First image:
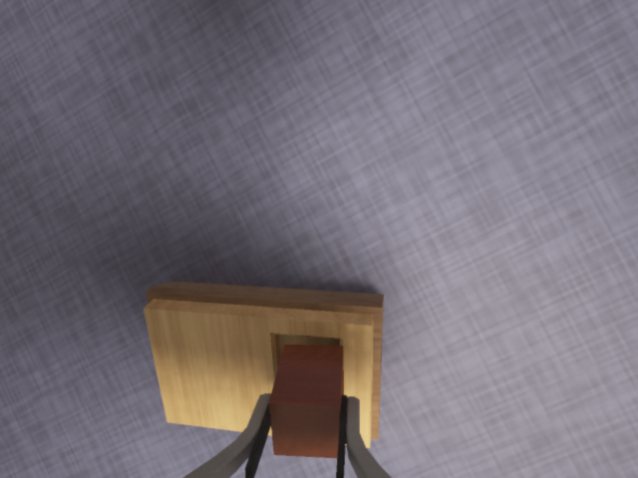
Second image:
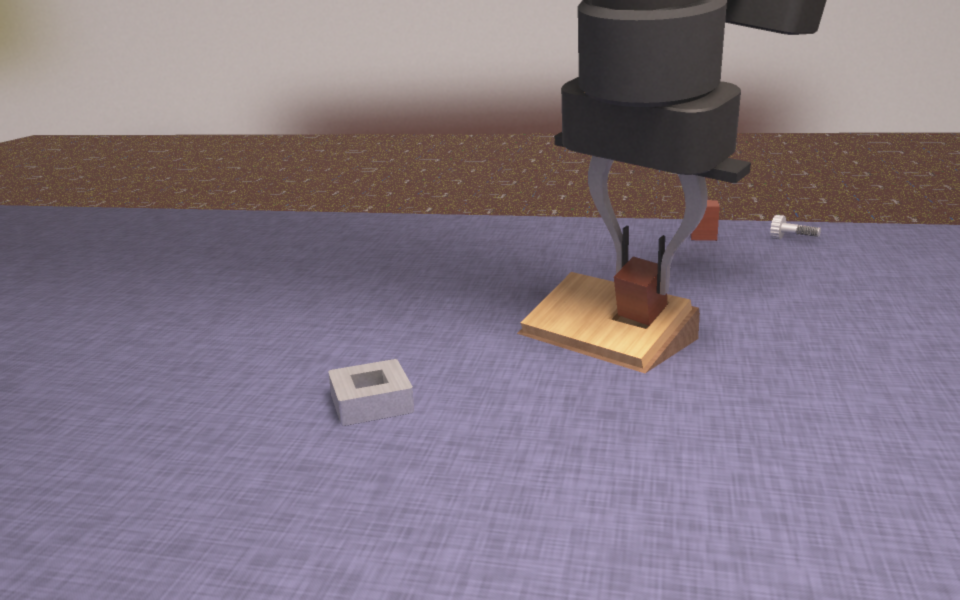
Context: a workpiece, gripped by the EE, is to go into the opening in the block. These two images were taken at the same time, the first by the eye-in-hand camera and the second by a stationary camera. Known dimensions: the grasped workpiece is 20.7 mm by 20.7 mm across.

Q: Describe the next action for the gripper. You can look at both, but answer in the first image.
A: Swing the workpiece's tail end 5° left, pivoting on its leading end. Move the workpiece 2.8 mm left. Then push it straight in.
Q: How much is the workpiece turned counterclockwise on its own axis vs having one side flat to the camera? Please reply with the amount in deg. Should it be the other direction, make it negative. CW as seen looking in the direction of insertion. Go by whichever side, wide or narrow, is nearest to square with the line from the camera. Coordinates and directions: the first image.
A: 9
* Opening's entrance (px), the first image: [307, 366]
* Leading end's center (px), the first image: [314, 368]
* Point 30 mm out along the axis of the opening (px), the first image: [286, 429]
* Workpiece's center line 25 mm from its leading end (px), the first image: [306, 421]
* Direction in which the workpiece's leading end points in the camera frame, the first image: [0.09, -0.37, 0.93]
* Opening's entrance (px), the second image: [638, 310]
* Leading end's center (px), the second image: [642, 310]
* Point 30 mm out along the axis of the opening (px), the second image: [630, 268]
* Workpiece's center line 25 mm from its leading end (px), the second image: [639, 276]
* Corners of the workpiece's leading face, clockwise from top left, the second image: [636, 294], [667, 304], [649, 326], [617, 315]
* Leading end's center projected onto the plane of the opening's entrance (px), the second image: [643, 311]
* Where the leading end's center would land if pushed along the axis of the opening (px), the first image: [315, 366]
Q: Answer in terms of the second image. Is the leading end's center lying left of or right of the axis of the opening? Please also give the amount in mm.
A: Right, 2.4 mm
